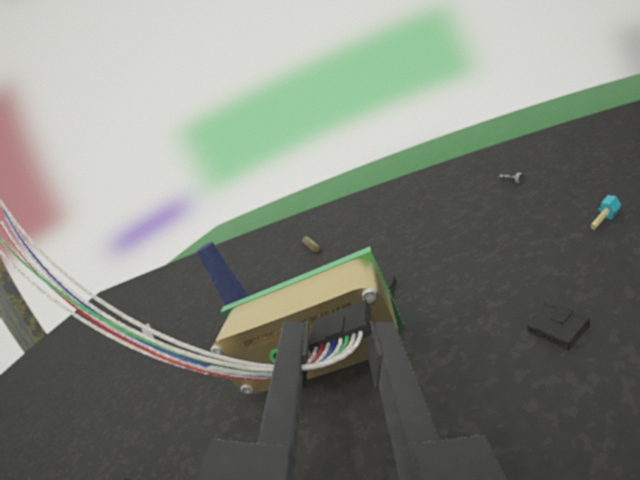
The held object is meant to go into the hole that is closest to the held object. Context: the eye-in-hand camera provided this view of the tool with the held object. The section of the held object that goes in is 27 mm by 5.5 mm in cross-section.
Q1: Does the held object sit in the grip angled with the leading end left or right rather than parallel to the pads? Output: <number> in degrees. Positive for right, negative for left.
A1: 8
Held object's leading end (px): [342, 314]
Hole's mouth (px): [326, 317]
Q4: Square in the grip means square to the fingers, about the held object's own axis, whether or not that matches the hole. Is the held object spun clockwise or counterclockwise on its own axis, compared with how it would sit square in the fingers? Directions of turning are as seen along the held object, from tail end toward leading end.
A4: Counterclockwise
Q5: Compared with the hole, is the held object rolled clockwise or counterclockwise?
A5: Counterclockwise
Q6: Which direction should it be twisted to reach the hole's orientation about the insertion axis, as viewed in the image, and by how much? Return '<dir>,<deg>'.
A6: clockwise,4
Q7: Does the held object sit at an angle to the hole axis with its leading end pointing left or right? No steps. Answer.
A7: Right
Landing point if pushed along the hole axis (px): [342, 306]
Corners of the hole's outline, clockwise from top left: [298, 321], [350, 302], [355, 311], [304, 330]
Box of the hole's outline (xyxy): [298, 302, 355, 330]
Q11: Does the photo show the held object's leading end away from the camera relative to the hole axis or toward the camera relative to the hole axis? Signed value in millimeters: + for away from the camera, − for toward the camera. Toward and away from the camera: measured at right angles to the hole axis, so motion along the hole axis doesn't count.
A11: -6
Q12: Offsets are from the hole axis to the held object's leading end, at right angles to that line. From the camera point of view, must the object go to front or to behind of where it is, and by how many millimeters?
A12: To behind, 6 mm
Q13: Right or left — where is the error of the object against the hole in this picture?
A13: Right
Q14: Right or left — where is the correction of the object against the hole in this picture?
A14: Left
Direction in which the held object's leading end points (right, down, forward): [0.14, -0.42, 0.90]
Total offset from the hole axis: 9 mm
